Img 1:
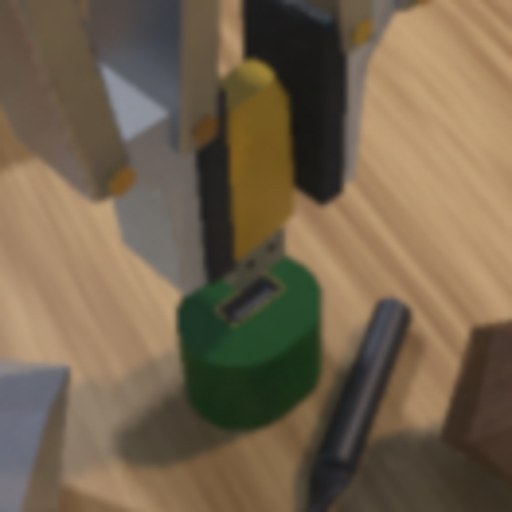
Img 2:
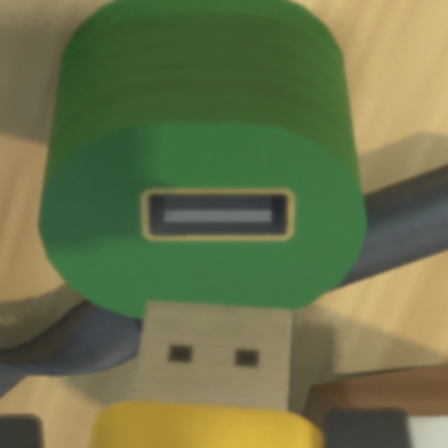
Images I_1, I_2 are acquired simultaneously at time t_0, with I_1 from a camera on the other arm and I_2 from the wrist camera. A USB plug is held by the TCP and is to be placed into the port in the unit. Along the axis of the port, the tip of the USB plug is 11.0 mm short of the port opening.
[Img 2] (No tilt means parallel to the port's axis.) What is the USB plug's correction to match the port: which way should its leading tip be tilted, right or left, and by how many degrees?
Left, 5 degrees
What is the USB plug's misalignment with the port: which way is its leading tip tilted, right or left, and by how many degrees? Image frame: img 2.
Right, 5 degrees
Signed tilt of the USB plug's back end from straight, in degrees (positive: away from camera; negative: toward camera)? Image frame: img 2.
+2°
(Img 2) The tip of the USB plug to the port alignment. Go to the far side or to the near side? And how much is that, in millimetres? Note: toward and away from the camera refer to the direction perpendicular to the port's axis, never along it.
near side, 2.1 mm
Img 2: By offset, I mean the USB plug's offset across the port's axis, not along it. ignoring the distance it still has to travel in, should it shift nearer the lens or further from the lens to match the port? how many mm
nearer the lens, 2.1 mm
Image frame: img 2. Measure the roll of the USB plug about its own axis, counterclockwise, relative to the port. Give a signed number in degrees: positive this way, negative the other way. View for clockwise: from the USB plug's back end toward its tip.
0
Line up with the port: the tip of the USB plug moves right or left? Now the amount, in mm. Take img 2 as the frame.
0.0 mm
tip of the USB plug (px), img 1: (255, 267)
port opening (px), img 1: (249, 298)
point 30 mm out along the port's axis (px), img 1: (242, 188)
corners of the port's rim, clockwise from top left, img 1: (216, 309), (264, 273), (282, 288), (234, 324)
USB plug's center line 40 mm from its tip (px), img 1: (237, 118)
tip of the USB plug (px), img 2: (218, 321)
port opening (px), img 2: (217, 214)
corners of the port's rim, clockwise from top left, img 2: (146, 193), (288, 193), (287, 235), (148, 235)
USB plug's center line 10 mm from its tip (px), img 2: (209, 418)
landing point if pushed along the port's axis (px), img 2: (218, 232)
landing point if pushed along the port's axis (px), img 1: (257, 304)
